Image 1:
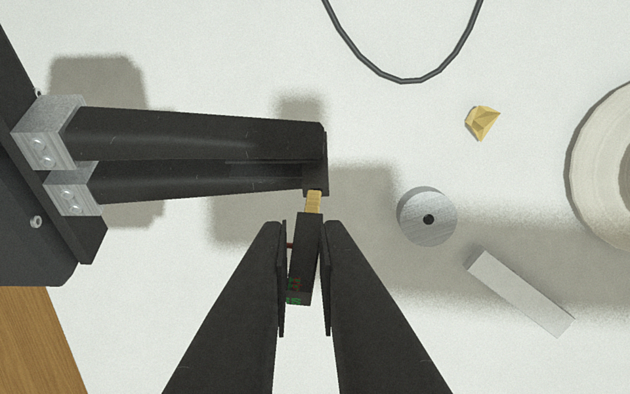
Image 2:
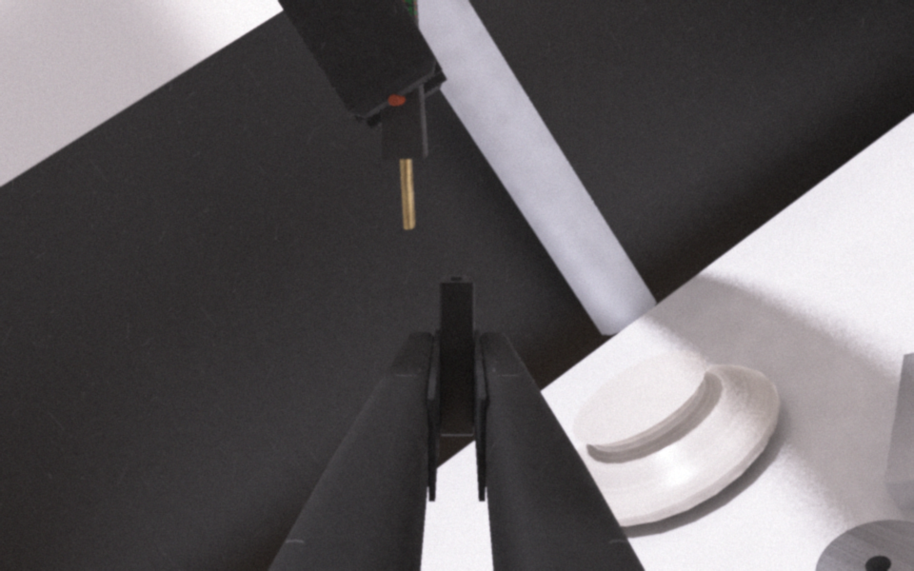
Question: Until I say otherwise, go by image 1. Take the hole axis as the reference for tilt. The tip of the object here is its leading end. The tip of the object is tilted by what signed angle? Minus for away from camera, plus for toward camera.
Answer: -2°
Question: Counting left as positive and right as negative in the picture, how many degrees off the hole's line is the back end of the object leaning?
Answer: 6°
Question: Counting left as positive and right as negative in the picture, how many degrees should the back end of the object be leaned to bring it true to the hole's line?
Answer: -6°
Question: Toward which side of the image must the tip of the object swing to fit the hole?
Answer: Left
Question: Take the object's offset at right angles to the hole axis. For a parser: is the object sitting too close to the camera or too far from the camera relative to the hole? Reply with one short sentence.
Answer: It is too close to the camera.
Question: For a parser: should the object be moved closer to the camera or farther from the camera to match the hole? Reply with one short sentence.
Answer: It should be moved farther from the camera.
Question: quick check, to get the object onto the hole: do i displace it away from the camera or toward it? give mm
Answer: away from the camera, 8.7 mm
